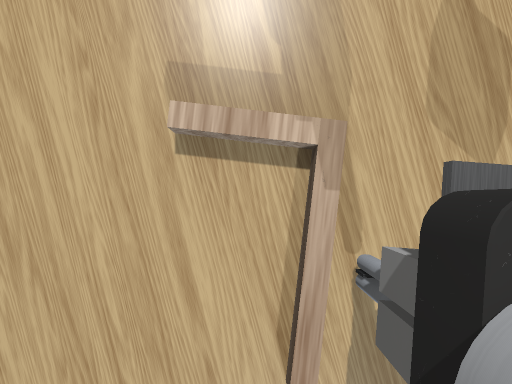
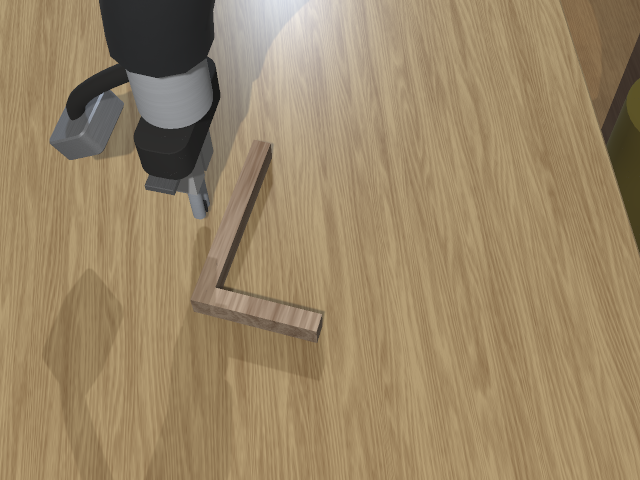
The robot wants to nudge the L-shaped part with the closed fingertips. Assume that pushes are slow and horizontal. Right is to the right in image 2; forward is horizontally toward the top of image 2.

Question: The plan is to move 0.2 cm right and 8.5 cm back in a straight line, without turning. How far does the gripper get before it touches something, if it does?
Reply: About 5.5 cm
